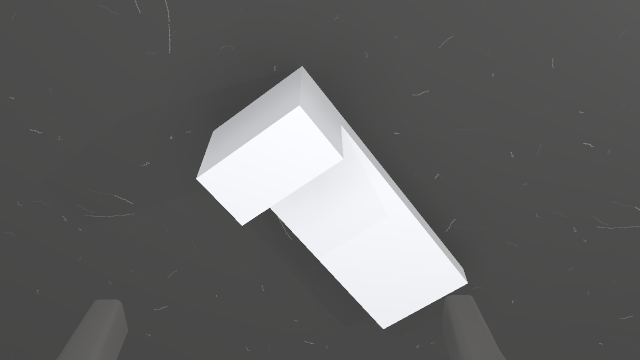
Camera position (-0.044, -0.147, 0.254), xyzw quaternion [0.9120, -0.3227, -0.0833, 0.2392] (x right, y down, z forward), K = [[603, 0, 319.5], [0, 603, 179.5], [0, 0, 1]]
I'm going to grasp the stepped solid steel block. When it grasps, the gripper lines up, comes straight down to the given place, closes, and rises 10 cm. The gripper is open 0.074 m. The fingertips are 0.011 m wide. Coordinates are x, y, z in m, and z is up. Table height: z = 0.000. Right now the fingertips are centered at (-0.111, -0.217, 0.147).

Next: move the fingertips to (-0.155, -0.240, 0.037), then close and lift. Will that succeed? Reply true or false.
false
